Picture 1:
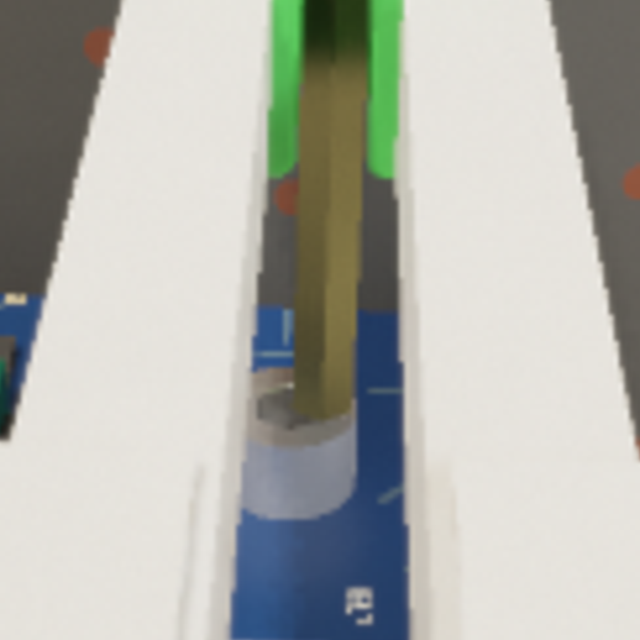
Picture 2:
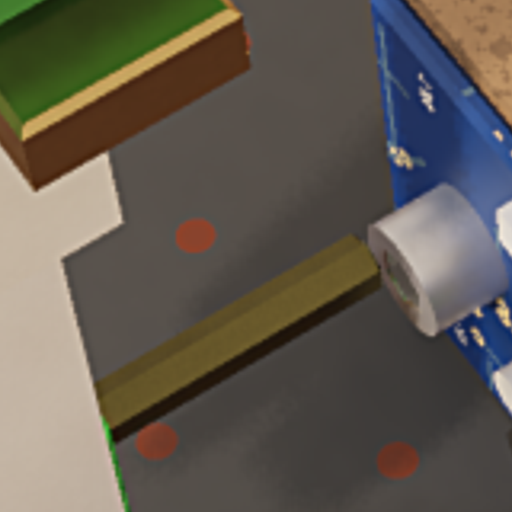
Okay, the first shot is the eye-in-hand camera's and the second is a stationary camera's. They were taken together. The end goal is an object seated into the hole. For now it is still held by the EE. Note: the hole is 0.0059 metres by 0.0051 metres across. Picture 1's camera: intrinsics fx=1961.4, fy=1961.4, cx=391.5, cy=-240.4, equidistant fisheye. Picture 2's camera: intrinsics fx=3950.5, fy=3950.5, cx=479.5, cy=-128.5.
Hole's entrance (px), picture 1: (289, 406)
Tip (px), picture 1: (322, 404)
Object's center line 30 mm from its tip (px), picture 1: (334, 68)
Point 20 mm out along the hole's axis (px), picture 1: (293, 193)
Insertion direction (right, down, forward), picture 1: [-0.04, 0.95, 0.31]
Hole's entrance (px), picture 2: (401, 281)
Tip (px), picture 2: (369, 259)
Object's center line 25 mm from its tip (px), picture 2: (120, 404)
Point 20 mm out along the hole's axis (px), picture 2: (205, 398)
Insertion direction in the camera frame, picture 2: [0.83, -0.47, 0.31]
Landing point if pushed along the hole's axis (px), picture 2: (384, 250)
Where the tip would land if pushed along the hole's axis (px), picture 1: (321, 419)

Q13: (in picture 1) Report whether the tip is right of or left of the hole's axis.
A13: Right

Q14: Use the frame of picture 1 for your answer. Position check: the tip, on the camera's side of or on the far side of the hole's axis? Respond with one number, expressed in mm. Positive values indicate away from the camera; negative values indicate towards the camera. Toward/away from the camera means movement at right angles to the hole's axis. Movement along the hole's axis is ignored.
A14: -1.6
